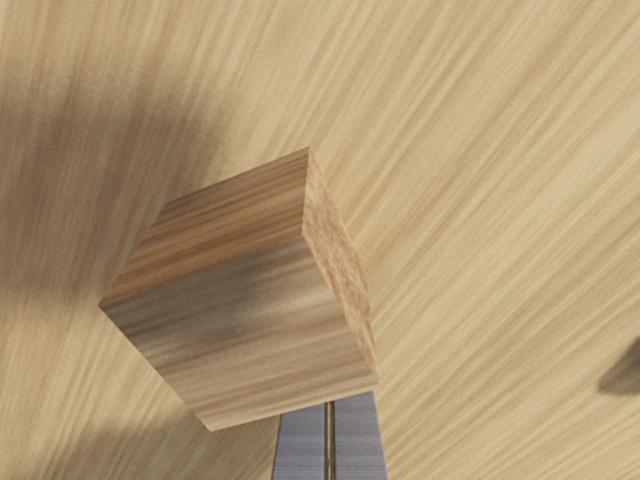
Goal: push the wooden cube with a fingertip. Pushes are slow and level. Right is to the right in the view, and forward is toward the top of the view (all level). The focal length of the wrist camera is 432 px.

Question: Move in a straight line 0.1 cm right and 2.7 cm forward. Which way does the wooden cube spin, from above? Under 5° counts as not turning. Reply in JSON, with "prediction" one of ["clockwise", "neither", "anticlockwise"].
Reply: {"prediction": "anticlockwise"}

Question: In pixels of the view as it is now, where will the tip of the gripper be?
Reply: (336, 291)

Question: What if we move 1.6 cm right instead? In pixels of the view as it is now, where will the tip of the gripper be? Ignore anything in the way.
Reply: (396, 382)

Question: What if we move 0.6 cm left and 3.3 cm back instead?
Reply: (303, 462)

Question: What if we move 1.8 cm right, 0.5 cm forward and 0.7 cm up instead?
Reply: (412, 396)
